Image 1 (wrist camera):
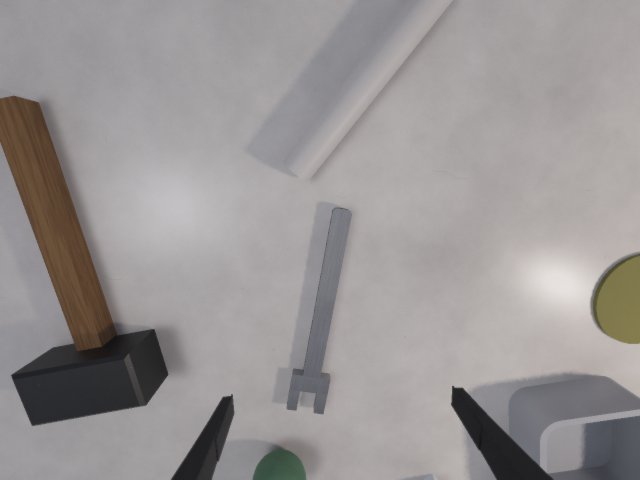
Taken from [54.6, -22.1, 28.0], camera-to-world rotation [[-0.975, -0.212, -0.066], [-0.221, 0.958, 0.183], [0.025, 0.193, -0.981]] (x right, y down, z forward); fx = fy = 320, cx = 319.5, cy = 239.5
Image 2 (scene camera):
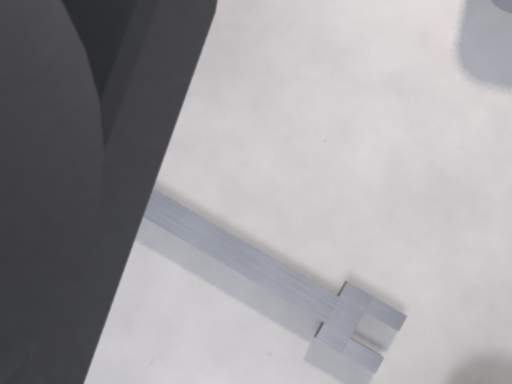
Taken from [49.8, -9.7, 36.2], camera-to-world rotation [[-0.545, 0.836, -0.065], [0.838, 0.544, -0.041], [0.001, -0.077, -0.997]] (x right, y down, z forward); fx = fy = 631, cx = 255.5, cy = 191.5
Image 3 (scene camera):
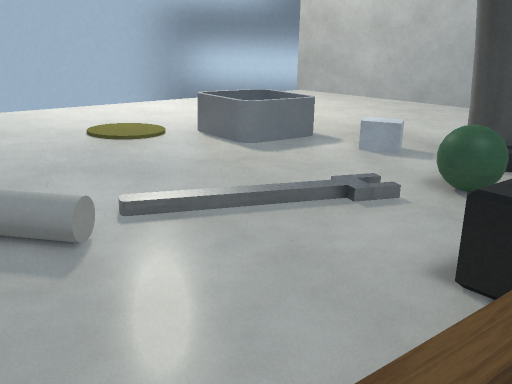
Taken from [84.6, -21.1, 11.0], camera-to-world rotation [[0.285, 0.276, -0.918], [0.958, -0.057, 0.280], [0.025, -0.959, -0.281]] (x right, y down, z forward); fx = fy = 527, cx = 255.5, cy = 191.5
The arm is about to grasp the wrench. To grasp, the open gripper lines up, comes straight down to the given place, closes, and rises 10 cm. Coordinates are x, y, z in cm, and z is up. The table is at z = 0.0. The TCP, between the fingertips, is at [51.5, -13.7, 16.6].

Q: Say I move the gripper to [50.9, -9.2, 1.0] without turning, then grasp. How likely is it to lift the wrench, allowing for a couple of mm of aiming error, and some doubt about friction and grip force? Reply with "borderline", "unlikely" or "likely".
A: borderline

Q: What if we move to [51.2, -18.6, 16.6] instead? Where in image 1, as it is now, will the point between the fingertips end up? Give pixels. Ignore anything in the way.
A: [381, 288]

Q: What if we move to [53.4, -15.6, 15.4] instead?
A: [307, 335]

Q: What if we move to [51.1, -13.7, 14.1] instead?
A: [345, 365]
